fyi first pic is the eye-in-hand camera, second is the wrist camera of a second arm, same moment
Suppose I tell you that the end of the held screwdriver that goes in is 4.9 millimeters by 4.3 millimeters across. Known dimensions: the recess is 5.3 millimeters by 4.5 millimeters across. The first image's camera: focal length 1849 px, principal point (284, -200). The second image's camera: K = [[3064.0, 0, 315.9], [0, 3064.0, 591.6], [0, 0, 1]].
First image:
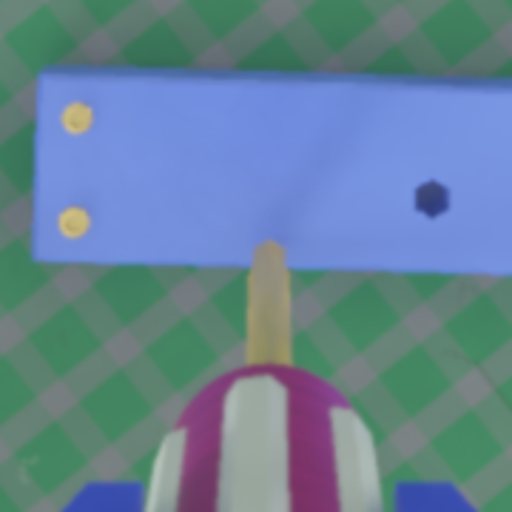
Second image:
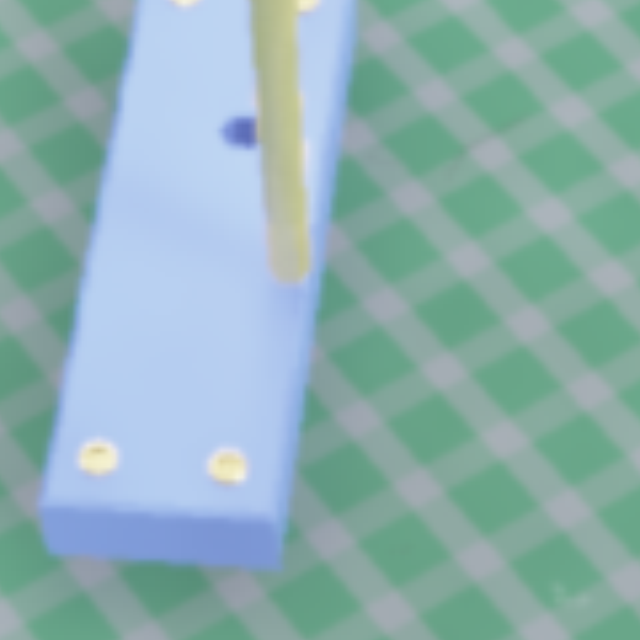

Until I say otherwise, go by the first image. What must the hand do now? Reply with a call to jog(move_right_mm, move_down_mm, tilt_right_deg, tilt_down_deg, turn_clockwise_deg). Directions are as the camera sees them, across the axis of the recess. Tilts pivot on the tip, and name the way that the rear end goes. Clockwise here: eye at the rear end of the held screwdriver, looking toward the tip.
jog(21.5, -7.2, 0, 0, 2)
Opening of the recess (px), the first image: (432, 198)
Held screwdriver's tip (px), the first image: (269, 257)
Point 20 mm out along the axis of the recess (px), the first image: (446, 233)
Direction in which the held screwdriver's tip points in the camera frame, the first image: [-0.01, 0.01, 1.00]
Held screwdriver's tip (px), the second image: (289, 271)
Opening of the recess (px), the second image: (243, 131)
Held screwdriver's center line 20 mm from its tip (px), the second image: (281, 145)
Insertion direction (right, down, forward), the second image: [0.04, 0.56, 0.83]
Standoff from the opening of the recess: 2 mm
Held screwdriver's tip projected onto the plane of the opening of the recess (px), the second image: (290, 281)
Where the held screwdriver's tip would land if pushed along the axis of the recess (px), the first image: (269, 253)
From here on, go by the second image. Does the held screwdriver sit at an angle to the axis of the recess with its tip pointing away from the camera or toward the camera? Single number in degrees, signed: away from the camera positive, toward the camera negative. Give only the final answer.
0.0
